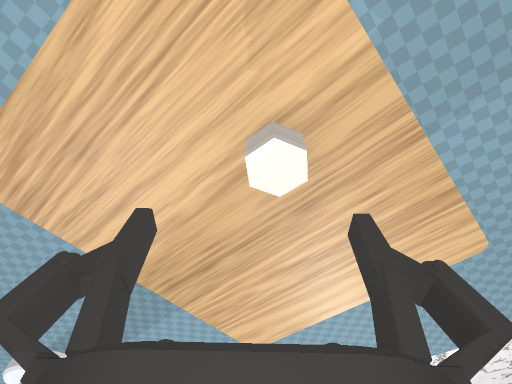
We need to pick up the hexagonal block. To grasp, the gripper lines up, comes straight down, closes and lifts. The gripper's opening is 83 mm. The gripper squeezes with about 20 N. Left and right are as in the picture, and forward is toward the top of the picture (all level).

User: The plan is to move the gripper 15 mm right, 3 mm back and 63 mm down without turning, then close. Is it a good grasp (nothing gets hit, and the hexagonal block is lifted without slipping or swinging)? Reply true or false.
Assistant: true

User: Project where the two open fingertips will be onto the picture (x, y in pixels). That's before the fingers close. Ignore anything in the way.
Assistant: [209, 154] and [347, 158]
